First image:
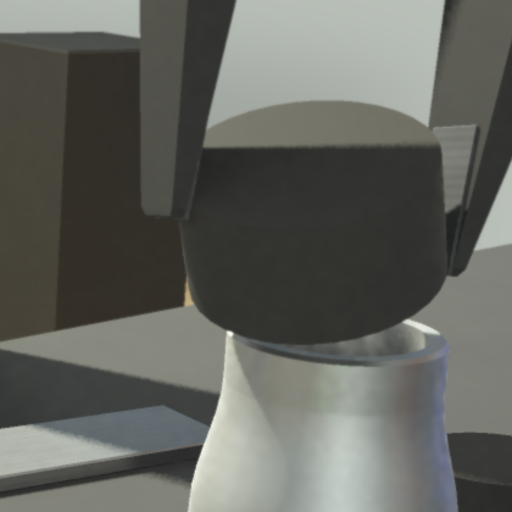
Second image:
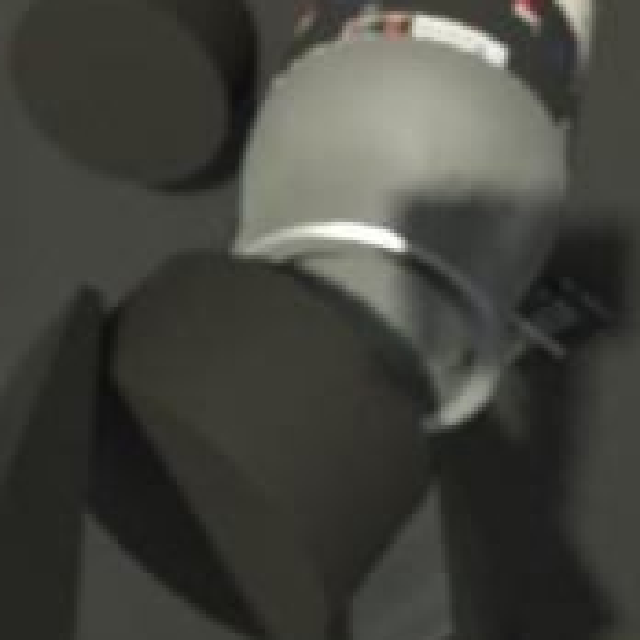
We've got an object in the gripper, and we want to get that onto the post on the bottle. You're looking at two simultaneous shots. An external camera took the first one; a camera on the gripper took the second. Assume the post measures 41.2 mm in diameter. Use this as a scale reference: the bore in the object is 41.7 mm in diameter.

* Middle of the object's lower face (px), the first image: [317, 273]
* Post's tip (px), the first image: [339, 332]
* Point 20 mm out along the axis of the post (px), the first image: [348, 225]
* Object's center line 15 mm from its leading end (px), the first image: [311, 200]
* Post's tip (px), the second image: [353, 343]
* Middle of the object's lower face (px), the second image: [282, 391]
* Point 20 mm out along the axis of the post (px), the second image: [318, 455]
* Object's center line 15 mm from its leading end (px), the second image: [212, 469]
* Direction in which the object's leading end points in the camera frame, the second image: [0.60, -0.61, 0.52]
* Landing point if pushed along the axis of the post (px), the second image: [304, 328]
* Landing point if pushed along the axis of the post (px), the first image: [312, 336]

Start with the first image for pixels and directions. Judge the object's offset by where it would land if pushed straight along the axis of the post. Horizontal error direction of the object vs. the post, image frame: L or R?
L

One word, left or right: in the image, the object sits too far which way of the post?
left

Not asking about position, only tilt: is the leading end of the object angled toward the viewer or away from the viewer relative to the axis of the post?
Away

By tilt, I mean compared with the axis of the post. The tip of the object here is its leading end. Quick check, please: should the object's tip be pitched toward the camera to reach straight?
Yes

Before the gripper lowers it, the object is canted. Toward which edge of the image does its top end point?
Left

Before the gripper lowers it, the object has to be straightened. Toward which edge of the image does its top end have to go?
Right

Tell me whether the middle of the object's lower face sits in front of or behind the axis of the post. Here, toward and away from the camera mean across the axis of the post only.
In front

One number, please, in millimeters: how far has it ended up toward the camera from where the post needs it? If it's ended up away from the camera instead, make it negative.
+5.2 mm
